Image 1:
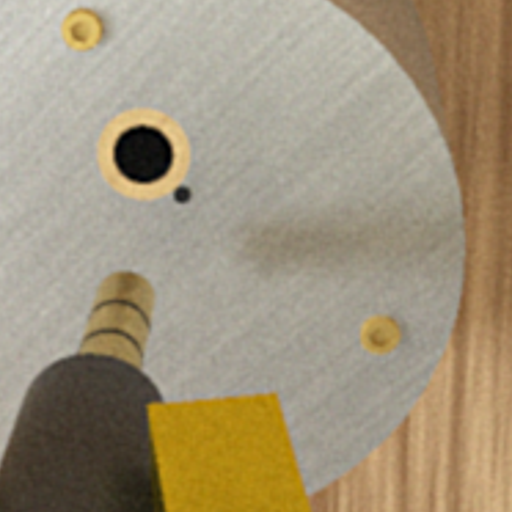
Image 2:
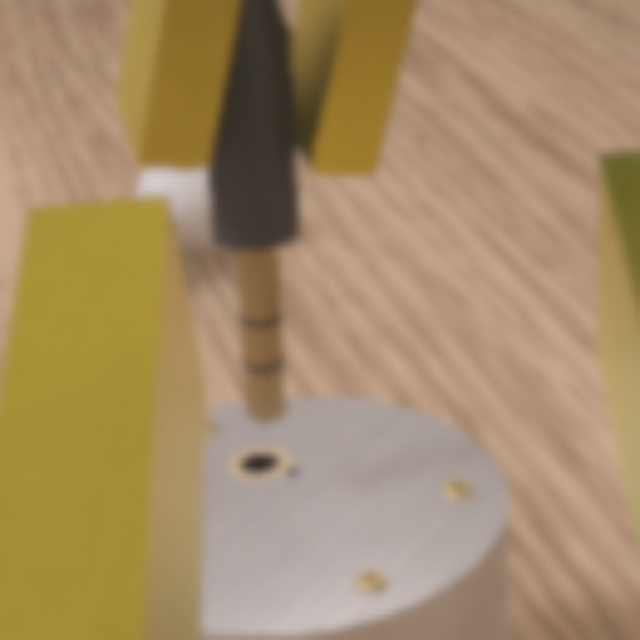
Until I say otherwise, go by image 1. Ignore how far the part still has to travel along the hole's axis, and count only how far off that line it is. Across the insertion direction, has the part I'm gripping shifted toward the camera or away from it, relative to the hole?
It has shifted away from the camera.
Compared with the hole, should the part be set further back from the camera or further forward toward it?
Further forward
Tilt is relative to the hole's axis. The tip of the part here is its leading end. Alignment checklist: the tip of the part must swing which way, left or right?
right
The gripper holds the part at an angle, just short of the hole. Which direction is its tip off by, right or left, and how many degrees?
Left, 2 degrees
